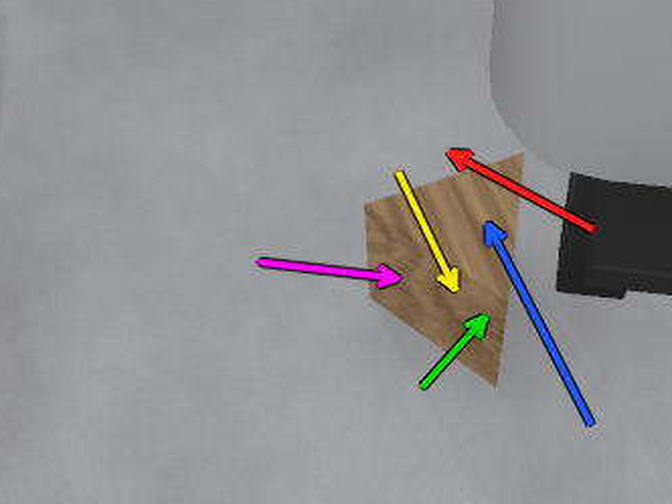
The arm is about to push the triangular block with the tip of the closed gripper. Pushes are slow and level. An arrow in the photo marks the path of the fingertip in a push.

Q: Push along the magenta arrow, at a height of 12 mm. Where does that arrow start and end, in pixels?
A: From (260, 262) to (396, 278)

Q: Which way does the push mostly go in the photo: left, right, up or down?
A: right

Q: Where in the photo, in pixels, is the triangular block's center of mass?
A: (462, 266)

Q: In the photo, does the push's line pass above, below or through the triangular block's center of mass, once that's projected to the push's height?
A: Through it

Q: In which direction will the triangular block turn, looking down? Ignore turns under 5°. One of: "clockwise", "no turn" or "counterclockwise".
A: no turn
